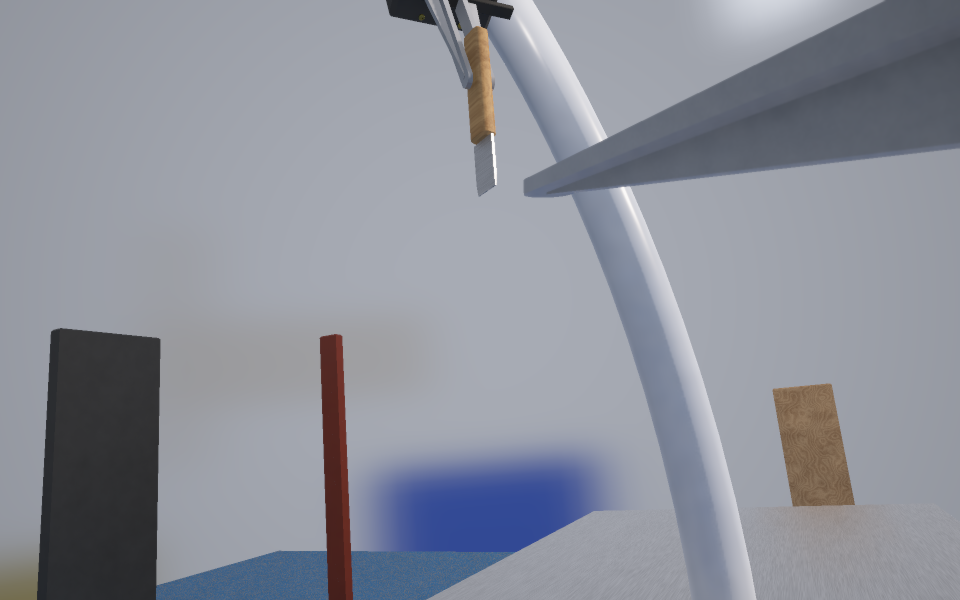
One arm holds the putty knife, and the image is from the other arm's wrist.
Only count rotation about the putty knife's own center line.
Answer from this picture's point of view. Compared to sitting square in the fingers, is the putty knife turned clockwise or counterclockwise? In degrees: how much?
Clockwise, 10.0°
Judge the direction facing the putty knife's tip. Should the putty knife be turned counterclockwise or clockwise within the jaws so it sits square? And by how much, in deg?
Counterclockwise, 10.0°
